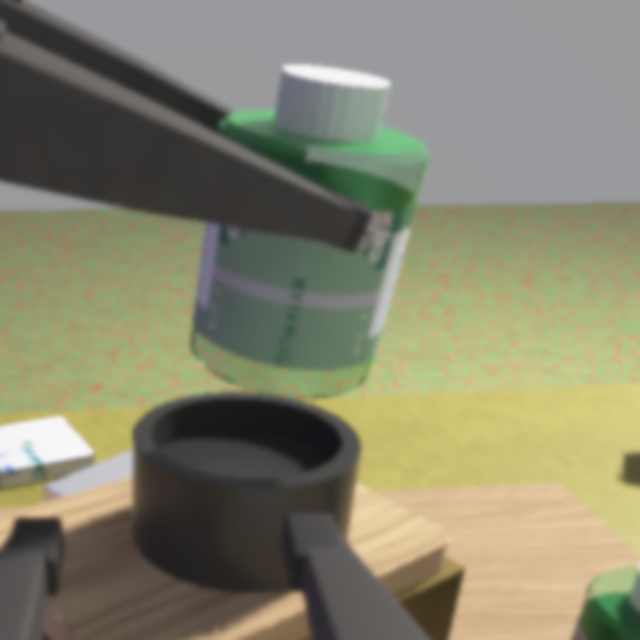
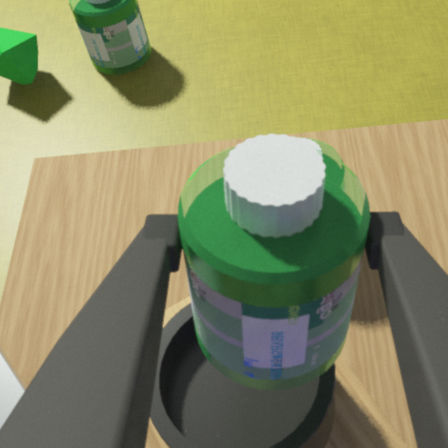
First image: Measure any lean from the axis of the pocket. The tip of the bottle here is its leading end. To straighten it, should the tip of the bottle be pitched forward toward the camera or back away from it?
The tip should be pitched forward toward the camera.

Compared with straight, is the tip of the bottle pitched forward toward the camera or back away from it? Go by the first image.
The tip is pitched back away from the camera.

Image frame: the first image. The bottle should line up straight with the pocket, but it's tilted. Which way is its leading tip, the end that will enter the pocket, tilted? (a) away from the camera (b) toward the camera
a

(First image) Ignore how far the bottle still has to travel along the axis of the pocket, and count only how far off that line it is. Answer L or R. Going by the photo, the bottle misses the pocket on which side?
R

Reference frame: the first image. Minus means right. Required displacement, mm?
7.8 mm

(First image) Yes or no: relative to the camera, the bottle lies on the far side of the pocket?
No

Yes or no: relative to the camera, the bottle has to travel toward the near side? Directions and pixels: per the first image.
No

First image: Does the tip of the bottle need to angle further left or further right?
Further right

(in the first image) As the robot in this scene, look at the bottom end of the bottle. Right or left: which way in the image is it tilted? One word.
left

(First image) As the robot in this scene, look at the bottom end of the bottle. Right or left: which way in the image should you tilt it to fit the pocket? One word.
right
